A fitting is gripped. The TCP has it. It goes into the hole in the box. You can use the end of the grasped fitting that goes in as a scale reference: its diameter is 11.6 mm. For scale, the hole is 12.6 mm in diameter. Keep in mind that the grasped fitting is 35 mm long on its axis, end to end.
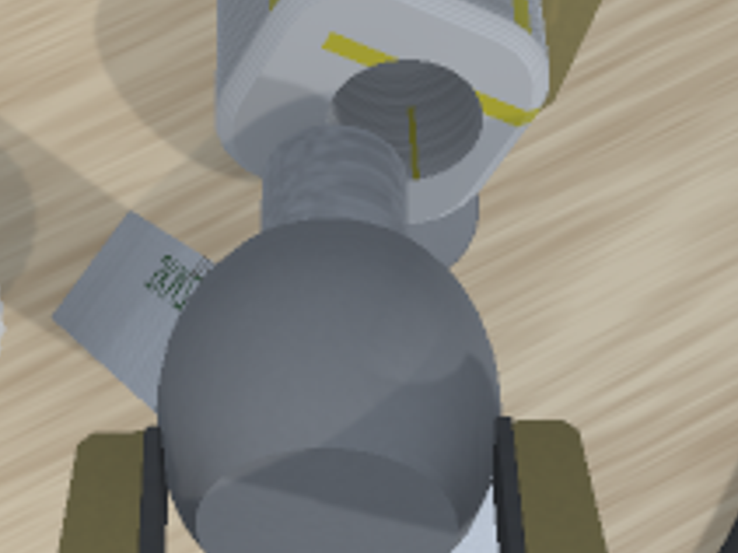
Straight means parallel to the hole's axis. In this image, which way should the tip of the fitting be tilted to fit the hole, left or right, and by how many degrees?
Left, 2 degrees
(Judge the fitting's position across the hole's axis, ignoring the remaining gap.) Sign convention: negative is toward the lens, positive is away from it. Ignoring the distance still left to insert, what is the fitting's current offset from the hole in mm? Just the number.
3.0
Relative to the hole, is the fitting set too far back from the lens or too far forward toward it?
Too far back from the lens, 3.0 mm.
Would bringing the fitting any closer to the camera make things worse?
No
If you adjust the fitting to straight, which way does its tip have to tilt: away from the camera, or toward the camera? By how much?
Away from the camera, 4 degrees
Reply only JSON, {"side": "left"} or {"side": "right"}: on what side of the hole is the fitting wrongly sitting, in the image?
{"side": "left"}
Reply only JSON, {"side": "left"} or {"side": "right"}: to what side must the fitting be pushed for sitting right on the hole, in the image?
{"side": "right"}
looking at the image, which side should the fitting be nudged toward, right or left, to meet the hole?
right
